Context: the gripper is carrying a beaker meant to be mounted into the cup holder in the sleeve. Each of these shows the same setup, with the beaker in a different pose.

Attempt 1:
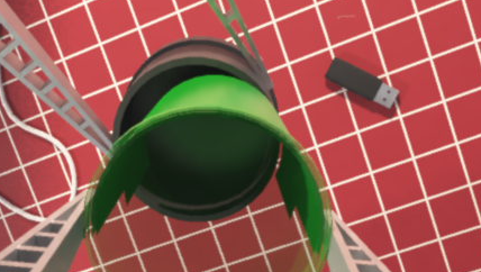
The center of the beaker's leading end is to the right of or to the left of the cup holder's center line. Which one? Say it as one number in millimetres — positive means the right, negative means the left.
6.1

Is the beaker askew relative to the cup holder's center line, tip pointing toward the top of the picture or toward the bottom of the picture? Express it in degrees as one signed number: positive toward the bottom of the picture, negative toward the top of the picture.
0

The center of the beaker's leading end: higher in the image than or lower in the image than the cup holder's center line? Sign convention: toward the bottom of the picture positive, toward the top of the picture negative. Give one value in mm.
0.6

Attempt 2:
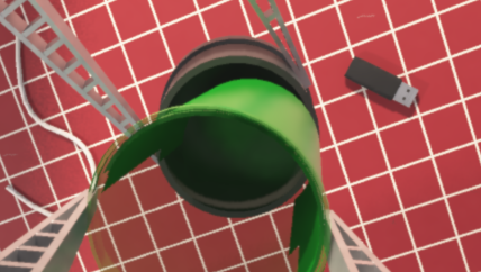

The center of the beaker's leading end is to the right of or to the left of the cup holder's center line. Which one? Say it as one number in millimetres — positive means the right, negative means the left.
3.9

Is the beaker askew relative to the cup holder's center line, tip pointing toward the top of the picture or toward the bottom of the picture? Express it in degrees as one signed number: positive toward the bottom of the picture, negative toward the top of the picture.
1

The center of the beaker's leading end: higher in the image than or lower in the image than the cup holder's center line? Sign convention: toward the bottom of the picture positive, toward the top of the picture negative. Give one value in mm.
1.5

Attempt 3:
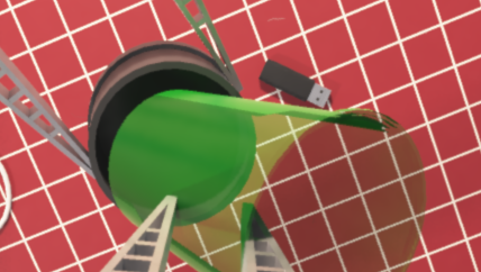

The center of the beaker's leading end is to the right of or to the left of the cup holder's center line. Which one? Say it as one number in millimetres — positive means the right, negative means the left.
-0.9

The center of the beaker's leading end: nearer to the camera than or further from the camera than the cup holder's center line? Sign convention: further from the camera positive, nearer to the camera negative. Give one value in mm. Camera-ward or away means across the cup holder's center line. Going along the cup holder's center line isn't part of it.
2.2

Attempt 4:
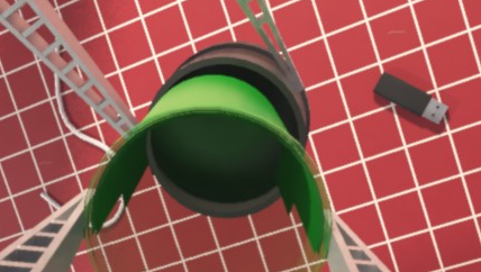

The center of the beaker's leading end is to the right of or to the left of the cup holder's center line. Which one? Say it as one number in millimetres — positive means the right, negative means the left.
-2.3

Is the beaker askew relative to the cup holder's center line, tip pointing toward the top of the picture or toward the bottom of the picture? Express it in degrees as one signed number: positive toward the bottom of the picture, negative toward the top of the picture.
-2

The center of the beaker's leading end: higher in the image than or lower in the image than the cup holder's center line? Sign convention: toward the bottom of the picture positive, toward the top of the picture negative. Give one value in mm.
-0.2

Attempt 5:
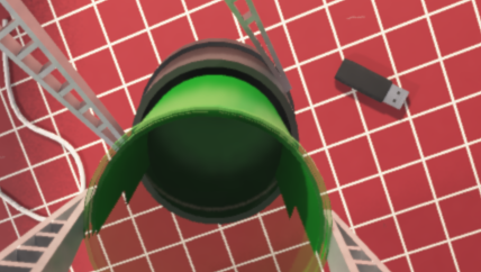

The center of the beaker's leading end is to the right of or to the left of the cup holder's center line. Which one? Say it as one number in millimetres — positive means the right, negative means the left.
0.0

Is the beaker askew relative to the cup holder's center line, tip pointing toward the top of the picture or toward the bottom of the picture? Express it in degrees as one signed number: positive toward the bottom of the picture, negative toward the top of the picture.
0

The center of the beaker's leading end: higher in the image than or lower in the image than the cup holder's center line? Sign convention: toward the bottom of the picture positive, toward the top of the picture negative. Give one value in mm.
0.0
